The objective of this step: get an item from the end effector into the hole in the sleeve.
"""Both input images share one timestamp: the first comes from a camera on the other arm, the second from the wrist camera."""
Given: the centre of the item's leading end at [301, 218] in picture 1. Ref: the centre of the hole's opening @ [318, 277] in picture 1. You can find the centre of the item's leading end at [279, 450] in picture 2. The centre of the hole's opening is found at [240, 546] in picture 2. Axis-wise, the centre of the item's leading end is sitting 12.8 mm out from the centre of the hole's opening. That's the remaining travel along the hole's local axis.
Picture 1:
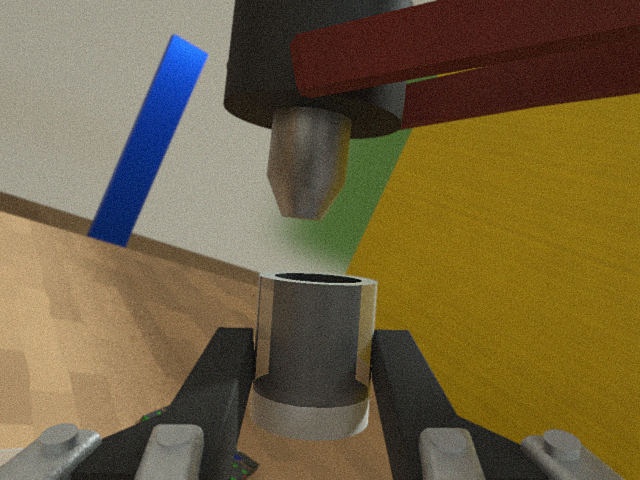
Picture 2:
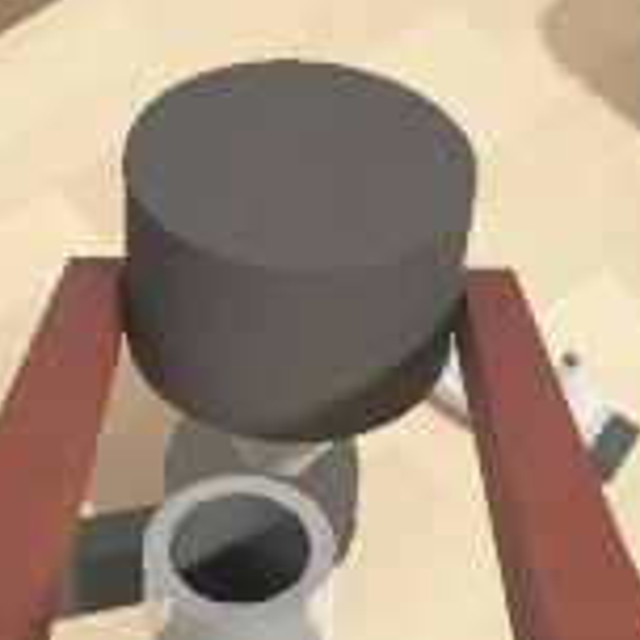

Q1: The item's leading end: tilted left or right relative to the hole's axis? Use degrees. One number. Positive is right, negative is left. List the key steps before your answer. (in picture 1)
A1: Leading end at [301, 218]
30 mm back along its center line: [316, 87]
If it were straight, that would be at [310, 86]
The difference has a component of 6.1 px right
At about 4.39 px/mm, that's 6.1 / 4.39 = 1.4 mm
Its rear end leans asin(1.4 / 30) = 3° that way, so its leading end points left
So: -3
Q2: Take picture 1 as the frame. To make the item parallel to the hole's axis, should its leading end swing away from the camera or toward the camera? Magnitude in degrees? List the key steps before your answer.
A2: Leading end at [301, 218]
30 mm back along its center line: [316, 87]
If it were straight, that would be at [310, 86]
The difference has a component of 1.0 px away from the camera
At about 1.24 px/mm, that's 1.0 / 1.24 = 0.8 mm
Its rear end leans asin(0.8 / 30) = 2° that way, so its leading end points toward the camera
So: Away, 2°
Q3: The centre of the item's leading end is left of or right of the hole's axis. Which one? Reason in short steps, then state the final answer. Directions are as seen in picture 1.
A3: Leading end at [301, 218], hole at [318, 277]
Gap along the axis ≈ 12.8 mm
Pushed straight in, it lands at [297, 274]
Its miss has a component of 20.7 px left
Scale that way ≈ 4.48 px/mm
Offset = 20.7 / 4.48 = 4.6 mm
So: Left
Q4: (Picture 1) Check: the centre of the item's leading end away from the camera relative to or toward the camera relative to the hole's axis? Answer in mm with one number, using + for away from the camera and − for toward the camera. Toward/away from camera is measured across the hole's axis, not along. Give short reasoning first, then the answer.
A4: Picture 1: leading end at [301, 218], hole at [318, 277]
Picture 2: leading end at [279, 450], hole at [240, 546]
Let g be the gap along the axis, d the offset away from picture 1's camera, and s the offset to the right in picture 1
s ≈ -4.6 mm
In picture 1 it looks 13.3 mm out along the axis: 1.0 g + 0.09 d = 13.3
In picture 2 it looks 5.0 mm across the axis (right is positive): 1.0 d + 0.07 s = 5.0
Solving: g = 12.8 mm, d = 5.3 mm
So: 5.3
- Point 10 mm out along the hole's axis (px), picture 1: [321, 232]
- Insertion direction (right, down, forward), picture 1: [-0.07, 1.00, 0.02]
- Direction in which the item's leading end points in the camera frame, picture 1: [-0.11, 0.99, -0.01]
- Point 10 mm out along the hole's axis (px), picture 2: [240, 493]
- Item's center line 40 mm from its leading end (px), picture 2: [297, 213]
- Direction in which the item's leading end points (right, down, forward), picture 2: [-0.06, 0.83, 0.56]
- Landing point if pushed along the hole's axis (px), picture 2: [277, 518]
